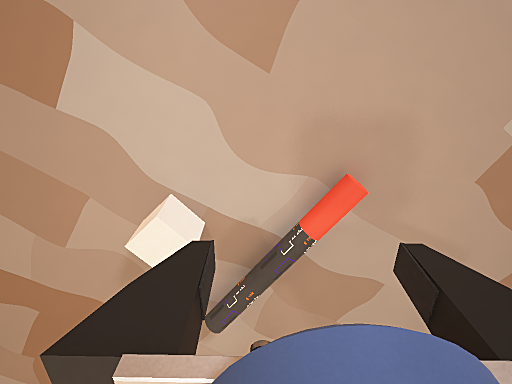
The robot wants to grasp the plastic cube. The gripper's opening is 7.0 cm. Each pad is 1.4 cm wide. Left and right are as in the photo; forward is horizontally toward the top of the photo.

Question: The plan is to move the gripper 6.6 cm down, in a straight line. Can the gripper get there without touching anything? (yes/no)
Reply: no

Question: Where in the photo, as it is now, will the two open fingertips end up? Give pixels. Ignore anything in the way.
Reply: [230, 186] and [349, 187]
